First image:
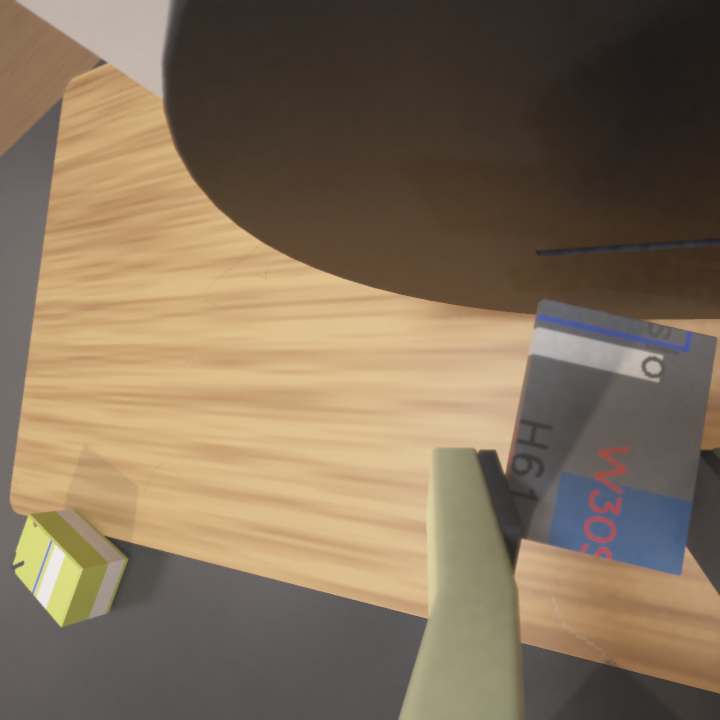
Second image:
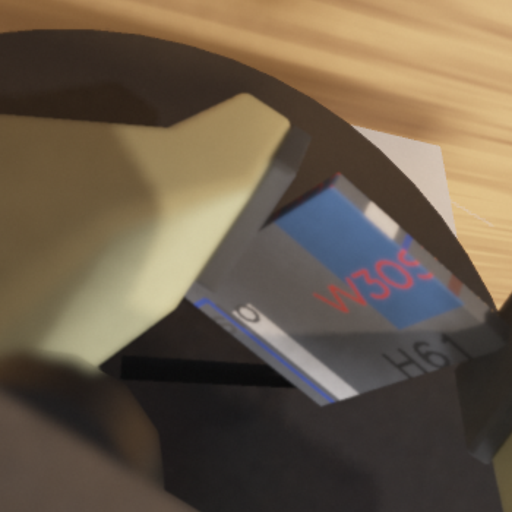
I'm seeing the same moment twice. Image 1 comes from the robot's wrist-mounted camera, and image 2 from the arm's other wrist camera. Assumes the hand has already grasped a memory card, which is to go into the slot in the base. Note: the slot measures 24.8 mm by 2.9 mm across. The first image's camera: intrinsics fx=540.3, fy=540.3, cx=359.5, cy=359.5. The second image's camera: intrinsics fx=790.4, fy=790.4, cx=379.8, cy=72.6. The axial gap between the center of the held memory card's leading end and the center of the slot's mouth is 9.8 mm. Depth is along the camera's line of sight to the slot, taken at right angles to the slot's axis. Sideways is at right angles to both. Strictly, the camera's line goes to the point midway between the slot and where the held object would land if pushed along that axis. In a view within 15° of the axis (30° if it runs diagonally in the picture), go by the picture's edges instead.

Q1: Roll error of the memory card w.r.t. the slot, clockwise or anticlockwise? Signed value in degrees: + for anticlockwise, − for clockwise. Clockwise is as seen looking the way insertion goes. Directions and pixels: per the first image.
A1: -30

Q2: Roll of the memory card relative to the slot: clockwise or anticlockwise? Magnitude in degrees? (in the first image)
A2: 30 degrees clockwise

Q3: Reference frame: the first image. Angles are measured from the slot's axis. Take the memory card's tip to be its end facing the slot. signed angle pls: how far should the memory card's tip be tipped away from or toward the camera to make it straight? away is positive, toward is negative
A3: -5°

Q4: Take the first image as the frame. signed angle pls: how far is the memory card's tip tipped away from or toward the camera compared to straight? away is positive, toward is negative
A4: +5°

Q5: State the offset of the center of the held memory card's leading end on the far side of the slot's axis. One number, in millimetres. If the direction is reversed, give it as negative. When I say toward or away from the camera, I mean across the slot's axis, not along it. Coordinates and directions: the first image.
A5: 0.9

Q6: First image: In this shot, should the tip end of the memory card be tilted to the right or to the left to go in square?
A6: It should be tilted to the left.
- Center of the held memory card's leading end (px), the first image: (626, 318)
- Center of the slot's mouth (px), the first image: (629, 247)
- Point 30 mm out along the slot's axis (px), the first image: (619, 467)
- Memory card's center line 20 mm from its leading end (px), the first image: (601, 462)
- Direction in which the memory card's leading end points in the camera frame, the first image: [0.22, -0.97, 0.12]
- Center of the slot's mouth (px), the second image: (218, 372)
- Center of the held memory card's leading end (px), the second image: (251, 340)
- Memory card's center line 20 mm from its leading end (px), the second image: (350, 295)
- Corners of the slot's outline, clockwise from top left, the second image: (121, 354), (304, 366), (305, 389), (119, 379)
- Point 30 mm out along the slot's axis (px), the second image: (333, 284)
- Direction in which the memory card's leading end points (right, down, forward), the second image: [-0.62, 0.45, 0.64]
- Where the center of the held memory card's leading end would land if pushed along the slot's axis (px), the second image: (218, 365)
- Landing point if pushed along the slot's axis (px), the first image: (629, 249)

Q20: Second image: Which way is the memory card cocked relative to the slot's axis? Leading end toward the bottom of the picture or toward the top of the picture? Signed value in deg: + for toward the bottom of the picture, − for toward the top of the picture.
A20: -4

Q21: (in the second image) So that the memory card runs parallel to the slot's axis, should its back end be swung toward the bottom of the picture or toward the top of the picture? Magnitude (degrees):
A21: 4 degrees up

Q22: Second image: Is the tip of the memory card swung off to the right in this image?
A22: No.

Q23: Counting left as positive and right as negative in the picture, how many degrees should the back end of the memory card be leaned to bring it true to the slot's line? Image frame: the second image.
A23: 7°
